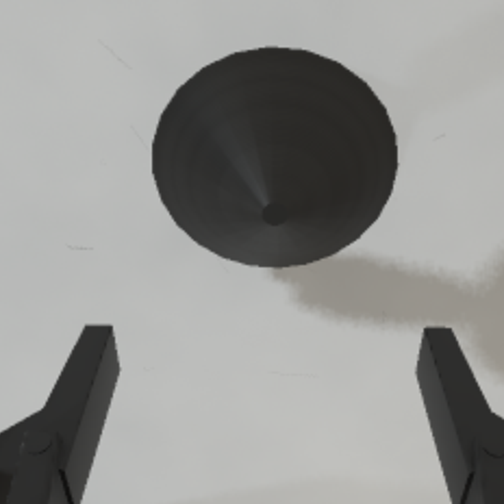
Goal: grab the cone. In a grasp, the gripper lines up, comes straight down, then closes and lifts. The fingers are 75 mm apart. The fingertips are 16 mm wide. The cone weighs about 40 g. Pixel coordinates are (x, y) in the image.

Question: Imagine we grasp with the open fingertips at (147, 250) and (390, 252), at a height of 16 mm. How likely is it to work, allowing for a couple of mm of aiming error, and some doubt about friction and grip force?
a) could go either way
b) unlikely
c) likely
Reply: b
